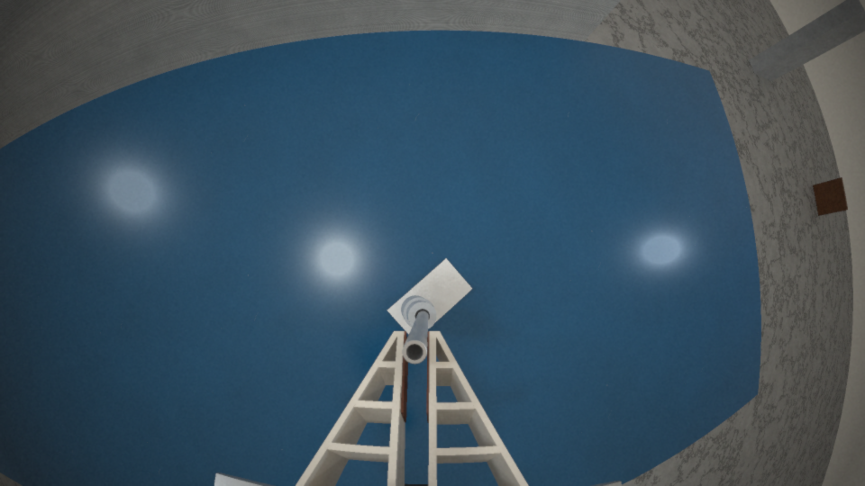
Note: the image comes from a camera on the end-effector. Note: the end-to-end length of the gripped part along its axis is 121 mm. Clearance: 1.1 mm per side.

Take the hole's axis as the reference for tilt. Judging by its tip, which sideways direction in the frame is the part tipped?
Right
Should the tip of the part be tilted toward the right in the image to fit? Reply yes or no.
no
